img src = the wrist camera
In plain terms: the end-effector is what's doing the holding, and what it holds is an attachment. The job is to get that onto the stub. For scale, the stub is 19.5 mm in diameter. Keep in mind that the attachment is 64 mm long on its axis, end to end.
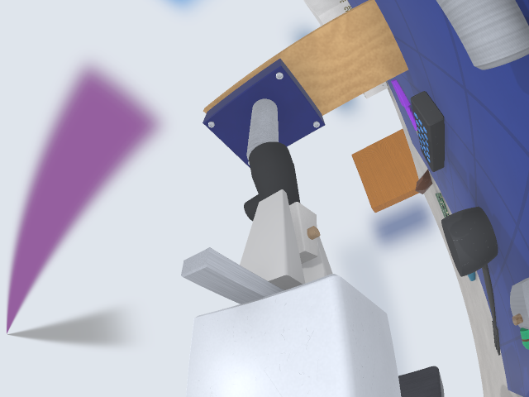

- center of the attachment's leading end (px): (269, 156)
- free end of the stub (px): (262, 155)
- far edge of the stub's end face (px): (262, 167)
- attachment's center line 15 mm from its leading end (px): (274, 176)
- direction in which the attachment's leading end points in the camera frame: [-0.18, -0.81, 0.55]
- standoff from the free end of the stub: 5.4 mm
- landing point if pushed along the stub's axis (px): (269, 151)
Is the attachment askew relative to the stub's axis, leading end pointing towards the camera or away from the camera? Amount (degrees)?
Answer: 8 degrees towards
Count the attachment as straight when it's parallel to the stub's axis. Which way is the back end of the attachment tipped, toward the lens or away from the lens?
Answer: Away from the lens
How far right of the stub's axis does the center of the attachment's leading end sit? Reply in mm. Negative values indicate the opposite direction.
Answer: 3.6
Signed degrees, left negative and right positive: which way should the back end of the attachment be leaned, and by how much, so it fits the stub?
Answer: -12°
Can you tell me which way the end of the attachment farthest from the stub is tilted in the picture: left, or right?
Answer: Right
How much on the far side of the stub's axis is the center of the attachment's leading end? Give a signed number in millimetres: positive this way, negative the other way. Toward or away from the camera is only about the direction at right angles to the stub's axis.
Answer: -3.1
